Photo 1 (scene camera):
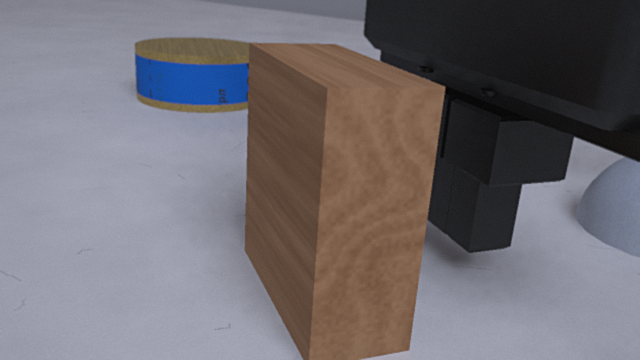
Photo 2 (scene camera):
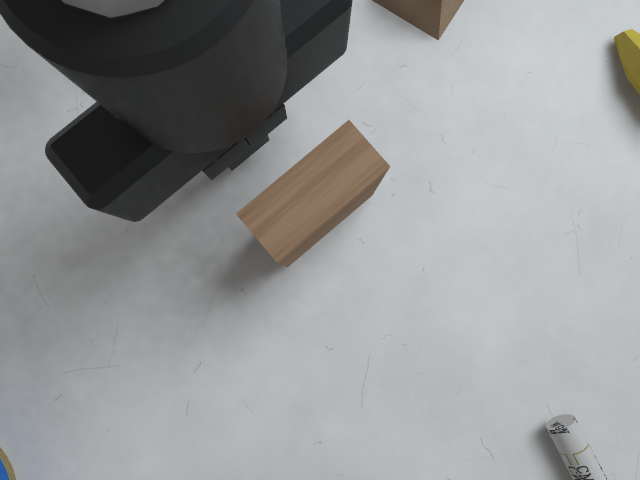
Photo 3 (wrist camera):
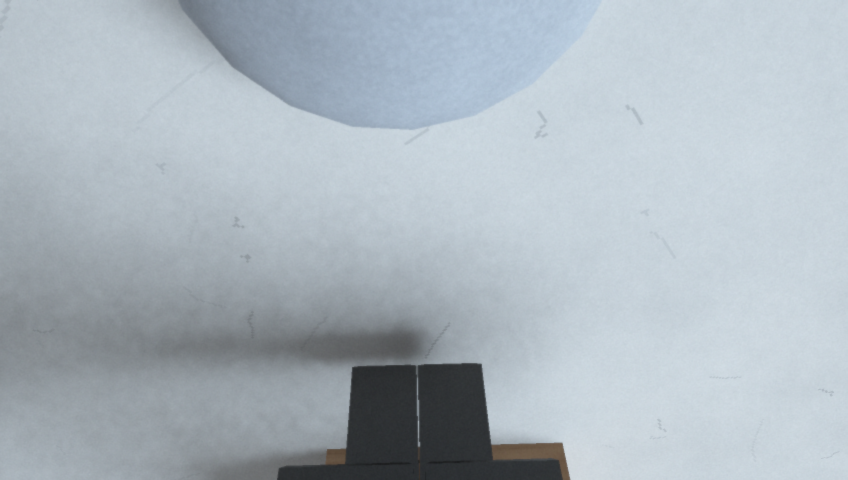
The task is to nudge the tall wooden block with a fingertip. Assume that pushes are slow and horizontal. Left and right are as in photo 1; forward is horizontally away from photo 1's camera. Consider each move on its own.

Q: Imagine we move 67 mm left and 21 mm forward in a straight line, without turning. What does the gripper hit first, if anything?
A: The tall wooden block

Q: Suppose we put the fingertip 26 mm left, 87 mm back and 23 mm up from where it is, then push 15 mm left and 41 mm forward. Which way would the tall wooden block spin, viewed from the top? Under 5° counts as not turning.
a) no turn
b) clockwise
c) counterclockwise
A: a

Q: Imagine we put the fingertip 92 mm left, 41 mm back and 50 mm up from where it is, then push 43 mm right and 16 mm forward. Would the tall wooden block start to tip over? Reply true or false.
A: true

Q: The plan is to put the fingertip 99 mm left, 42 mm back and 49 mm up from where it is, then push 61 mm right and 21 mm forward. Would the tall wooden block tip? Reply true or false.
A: true
